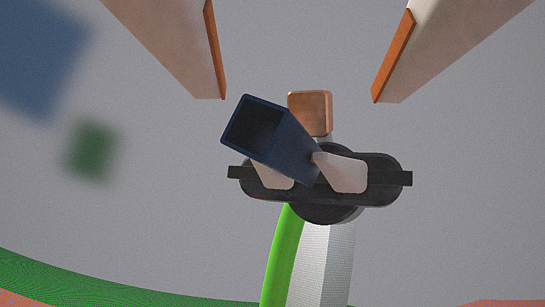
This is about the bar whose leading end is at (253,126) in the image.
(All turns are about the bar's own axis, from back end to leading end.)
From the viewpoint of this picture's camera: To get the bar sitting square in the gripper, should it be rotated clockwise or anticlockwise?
anticlockwise
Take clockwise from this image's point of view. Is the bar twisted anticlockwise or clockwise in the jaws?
clockwise
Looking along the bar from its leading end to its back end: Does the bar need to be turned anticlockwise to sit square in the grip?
yes
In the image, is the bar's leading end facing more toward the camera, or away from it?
toward
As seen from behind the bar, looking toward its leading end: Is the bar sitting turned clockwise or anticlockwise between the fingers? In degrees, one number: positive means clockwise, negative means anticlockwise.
-22
